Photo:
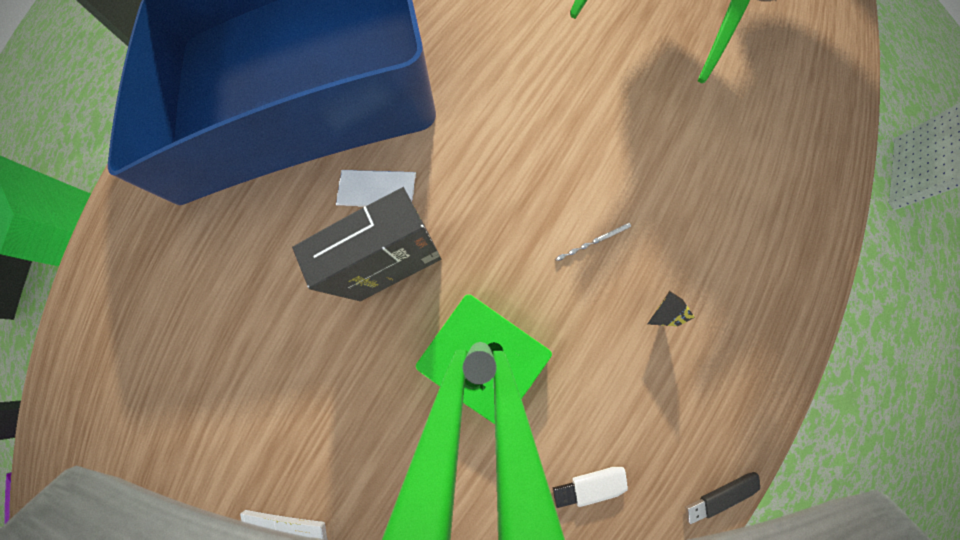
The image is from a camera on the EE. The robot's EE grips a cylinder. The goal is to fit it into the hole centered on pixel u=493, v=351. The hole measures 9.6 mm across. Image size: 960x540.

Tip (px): [480, 352]
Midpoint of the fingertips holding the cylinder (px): [480, 355]
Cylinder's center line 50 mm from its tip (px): [479, 362]
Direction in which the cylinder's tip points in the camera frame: [0.00, 0.14, 0.99]
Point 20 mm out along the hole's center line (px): [495, 354]
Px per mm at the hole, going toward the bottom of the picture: 2.0
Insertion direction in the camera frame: [0.00, 0.14, 0.99]
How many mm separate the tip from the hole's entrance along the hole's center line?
Hard to tell from nearly end-on: probably 27 to 49 mm. A look from the side would settle it.
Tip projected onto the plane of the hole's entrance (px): [480, 348]
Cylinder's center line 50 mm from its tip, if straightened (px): [479, 362]
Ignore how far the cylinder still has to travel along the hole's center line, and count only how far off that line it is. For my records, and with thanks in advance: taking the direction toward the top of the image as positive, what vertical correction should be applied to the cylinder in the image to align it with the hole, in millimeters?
-1.7 mm
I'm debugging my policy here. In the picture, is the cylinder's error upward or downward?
Upward
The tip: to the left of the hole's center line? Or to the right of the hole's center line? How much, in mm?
Left, 6.7 mm
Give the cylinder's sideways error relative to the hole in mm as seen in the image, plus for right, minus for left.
-6.7 mm
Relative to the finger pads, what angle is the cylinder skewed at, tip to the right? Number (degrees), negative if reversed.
0.0
